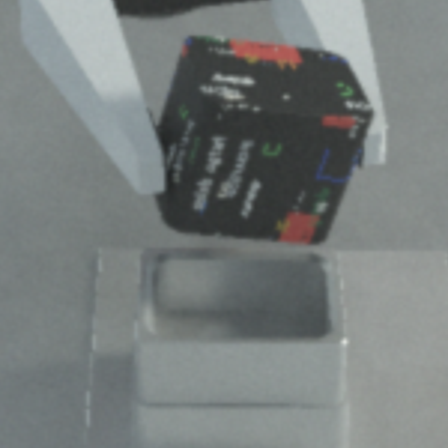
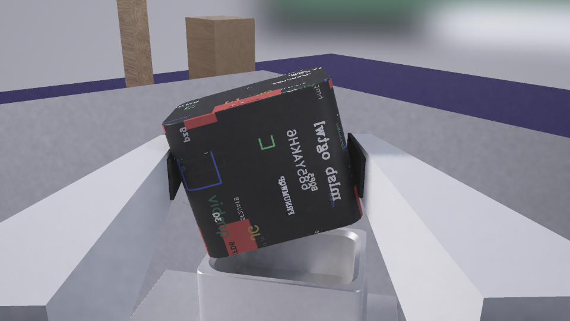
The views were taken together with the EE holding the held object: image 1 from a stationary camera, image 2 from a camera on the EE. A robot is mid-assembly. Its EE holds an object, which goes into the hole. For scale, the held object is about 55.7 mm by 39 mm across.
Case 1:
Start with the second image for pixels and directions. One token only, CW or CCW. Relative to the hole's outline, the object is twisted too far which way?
CCW
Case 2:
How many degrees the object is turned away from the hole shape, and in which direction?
13° counterclockwise
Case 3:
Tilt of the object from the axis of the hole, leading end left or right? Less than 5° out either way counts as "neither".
Right
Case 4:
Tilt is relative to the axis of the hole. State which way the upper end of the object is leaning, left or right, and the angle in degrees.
Left, 15 degrees
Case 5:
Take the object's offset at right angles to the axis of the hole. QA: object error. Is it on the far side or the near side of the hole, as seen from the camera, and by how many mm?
Near side, 17.2 mm
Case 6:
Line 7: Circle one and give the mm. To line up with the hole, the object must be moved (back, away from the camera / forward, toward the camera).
Back, away from the camera, 17.2 mm
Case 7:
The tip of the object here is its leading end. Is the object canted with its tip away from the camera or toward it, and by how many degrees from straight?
Tip toward the camera, 2°
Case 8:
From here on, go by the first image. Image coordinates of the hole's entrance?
[240, 293]
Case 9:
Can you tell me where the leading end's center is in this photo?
[235, 201]
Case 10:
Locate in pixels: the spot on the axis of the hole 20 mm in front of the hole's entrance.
[240, 243]
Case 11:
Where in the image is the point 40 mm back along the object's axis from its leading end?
[271, 99]
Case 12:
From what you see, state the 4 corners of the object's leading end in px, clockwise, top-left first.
[141, 157], [300, 172], [332, 246], [165, 232]
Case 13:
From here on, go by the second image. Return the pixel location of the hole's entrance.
[287, 249]
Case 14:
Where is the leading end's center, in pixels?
[283, 217]
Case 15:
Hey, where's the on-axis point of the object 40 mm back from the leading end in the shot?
[253, 116]
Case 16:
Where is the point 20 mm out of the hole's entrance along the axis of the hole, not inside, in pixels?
[288, 206]
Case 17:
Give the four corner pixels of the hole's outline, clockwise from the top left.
[236, 221], [357, 233], [352, 284], [208, 267]
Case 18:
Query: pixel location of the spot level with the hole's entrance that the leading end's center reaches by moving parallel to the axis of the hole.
[283, 272]
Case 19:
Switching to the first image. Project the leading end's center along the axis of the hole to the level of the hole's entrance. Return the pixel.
[234, 260]
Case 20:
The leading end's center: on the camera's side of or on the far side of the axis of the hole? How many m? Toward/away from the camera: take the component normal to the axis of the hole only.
Far side, 0.0172 m
